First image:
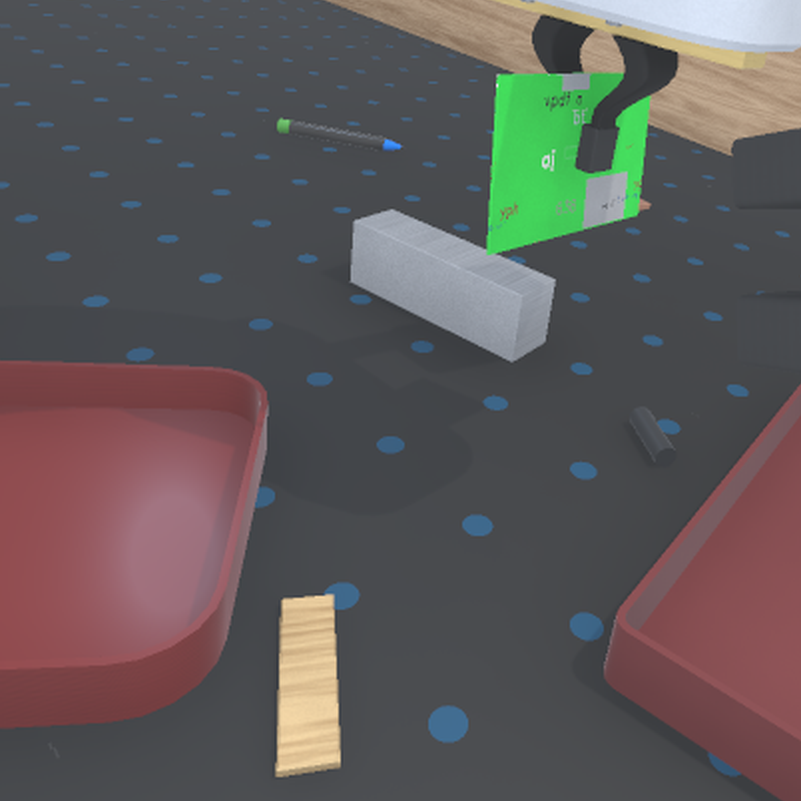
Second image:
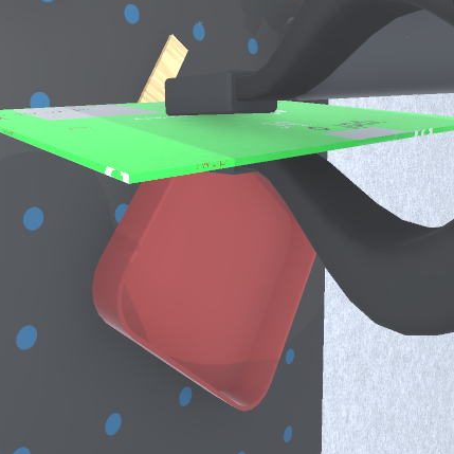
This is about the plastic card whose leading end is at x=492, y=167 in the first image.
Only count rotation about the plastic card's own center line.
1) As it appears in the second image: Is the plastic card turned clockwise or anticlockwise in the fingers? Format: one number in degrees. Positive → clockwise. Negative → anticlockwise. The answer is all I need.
7.9
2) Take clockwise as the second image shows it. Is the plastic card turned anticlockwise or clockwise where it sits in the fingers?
Clockwise
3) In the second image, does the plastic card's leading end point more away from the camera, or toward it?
Away
